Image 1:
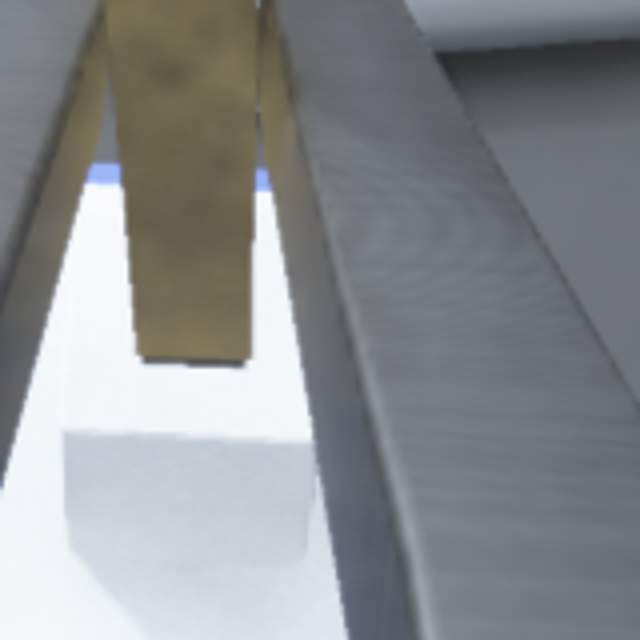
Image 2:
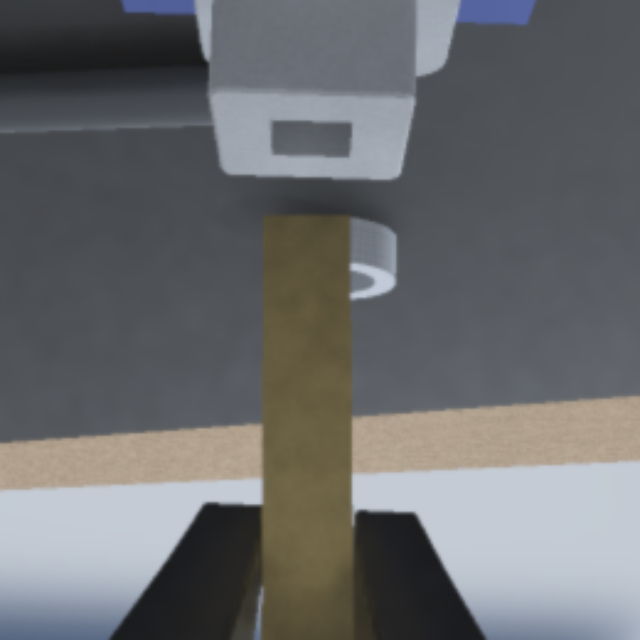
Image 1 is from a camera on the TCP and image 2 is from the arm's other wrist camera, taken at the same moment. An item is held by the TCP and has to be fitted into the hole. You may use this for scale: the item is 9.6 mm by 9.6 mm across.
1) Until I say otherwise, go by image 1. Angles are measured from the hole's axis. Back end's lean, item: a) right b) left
b
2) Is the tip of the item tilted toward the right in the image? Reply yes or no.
yes
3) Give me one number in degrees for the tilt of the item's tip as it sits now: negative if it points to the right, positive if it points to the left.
-2°
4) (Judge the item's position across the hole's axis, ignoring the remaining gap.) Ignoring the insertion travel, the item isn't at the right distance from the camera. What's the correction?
Move it farther from the camera.
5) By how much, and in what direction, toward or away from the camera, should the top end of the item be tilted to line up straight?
2° away from the camera
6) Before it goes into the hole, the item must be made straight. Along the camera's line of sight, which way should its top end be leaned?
Away from the camera
